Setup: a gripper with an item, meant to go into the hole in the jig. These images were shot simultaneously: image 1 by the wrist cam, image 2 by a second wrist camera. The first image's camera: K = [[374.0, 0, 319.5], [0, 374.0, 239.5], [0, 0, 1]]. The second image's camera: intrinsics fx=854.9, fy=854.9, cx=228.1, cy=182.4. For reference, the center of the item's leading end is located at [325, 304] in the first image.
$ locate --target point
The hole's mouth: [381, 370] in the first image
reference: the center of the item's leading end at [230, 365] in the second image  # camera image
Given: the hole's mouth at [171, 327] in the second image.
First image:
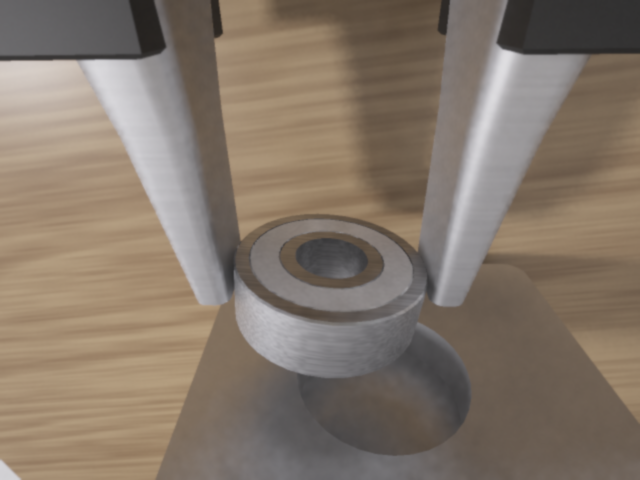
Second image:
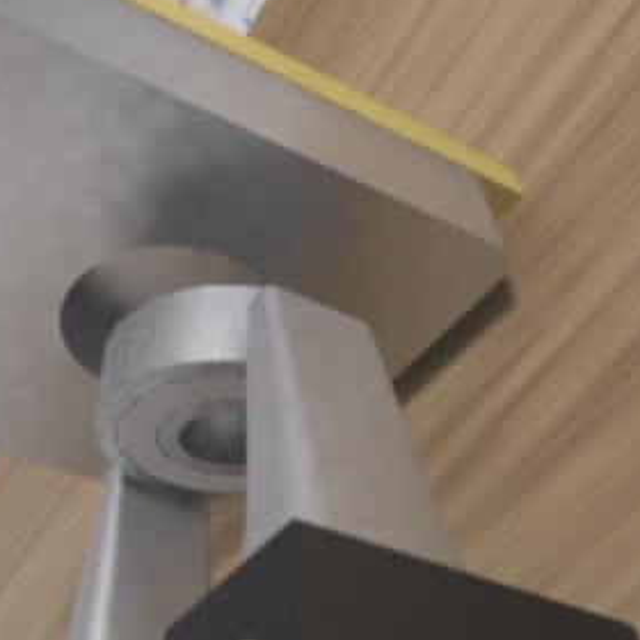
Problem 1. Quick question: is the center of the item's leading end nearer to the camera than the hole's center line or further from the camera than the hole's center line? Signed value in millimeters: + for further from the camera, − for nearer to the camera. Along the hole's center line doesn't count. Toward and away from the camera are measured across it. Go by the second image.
-7.6
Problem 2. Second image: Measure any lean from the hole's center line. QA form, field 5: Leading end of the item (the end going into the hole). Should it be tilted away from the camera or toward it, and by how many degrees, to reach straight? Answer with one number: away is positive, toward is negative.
5.1°
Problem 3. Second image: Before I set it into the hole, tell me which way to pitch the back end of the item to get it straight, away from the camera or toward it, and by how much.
Toward the camera by 5.1°
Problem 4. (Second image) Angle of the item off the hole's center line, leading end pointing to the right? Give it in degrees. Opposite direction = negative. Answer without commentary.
+2.2
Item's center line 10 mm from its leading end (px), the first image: [331, 257]
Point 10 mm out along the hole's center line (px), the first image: [385, 331]
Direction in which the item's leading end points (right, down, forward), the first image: [-0.08, 0.86, 0.51]
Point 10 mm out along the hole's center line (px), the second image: [169, 384]
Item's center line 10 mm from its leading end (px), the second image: [229, 438]
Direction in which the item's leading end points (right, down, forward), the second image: [0.02, -0.69, 0.72]
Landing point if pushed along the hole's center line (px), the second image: [228, 290]
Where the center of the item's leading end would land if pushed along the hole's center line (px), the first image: [326, 355]
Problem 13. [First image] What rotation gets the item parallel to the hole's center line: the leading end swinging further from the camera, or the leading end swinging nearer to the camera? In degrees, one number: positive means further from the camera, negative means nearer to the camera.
+1.0
